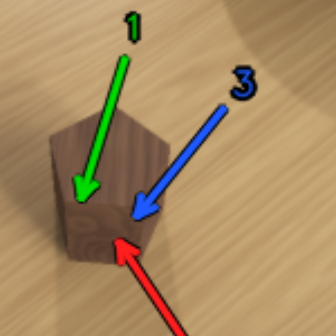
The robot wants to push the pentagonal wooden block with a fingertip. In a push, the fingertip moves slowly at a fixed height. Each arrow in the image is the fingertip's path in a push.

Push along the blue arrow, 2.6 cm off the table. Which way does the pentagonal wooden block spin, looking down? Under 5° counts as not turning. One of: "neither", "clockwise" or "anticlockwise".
clockwise

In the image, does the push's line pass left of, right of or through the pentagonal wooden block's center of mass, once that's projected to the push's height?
Right of it

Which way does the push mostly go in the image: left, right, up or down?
down

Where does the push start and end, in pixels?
From [223, 108] to [137, 215]
